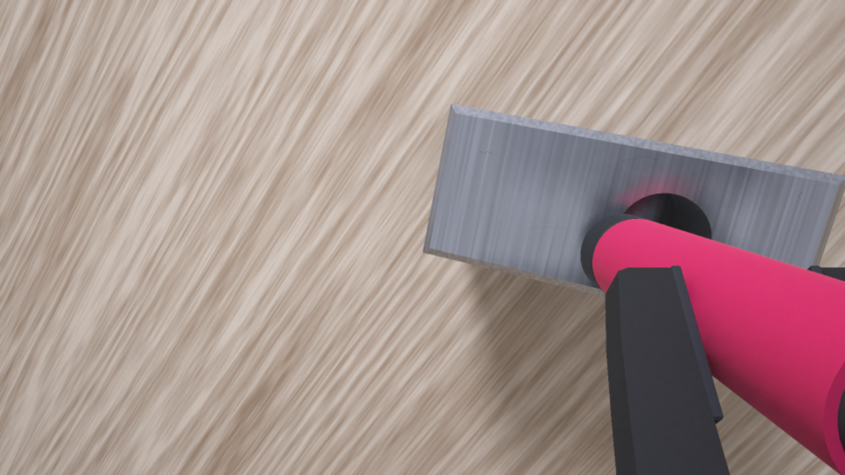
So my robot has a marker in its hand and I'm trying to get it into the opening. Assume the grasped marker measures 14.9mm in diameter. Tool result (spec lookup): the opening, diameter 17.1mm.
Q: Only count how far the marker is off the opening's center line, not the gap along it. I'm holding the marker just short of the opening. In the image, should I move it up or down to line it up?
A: up
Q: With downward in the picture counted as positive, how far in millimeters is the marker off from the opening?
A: +2.5 mm
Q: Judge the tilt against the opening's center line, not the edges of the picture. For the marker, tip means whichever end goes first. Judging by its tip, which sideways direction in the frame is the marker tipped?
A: Left
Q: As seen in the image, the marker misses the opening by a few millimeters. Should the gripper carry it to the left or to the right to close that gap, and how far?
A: To the right, 8.0 mm
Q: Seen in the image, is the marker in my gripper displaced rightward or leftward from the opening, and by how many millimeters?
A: Leftward, 8.0 mm
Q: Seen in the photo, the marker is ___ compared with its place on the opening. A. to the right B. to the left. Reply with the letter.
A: B
